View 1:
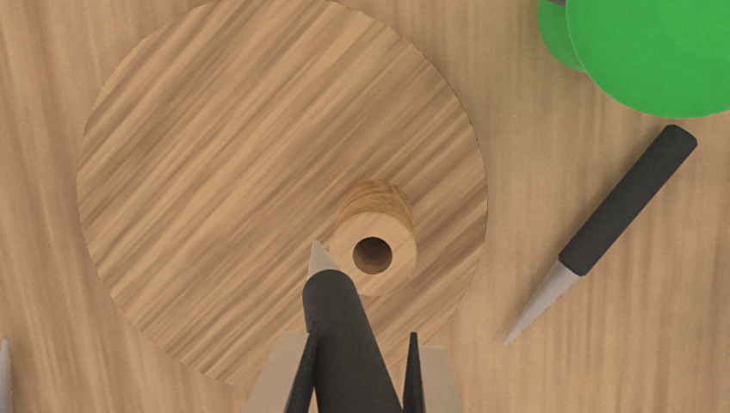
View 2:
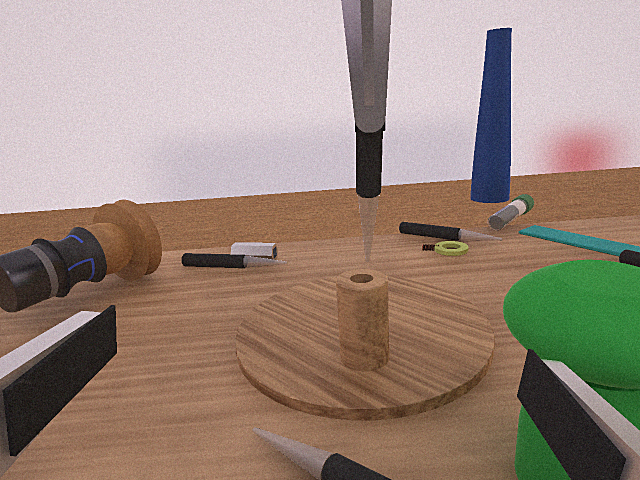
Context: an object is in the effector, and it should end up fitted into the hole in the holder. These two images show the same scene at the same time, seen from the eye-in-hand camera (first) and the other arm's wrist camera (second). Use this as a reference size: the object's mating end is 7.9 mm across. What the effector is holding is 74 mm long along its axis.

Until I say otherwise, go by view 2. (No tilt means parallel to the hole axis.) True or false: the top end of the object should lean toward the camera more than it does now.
False
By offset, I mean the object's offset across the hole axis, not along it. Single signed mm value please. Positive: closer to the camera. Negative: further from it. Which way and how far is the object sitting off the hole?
-12.2
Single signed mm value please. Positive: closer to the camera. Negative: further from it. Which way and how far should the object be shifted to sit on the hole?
12.2
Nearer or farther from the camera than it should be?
farther
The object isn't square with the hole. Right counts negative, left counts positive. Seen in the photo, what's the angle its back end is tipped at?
-2°
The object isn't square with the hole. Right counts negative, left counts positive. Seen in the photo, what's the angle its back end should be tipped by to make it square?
2°
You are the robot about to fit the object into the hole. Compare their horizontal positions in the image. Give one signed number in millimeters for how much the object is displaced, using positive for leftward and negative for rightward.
-2.5 mm
